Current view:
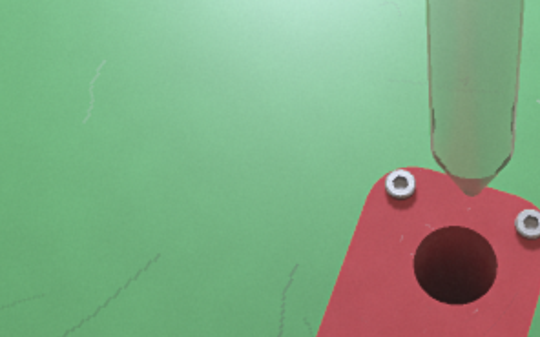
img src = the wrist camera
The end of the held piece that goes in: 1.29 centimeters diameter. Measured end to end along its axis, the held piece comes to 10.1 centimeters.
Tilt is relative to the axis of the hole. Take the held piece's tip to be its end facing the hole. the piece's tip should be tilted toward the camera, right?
no

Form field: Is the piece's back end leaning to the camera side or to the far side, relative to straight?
The back end leans 10° to the far side.

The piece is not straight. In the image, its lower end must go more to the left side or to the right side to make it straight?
left

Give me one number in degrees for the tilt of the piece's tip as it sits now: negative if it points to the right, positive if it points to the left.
-6°

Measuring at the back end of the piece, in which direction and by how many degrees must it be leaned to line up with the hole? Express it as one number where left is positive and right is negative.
-6°
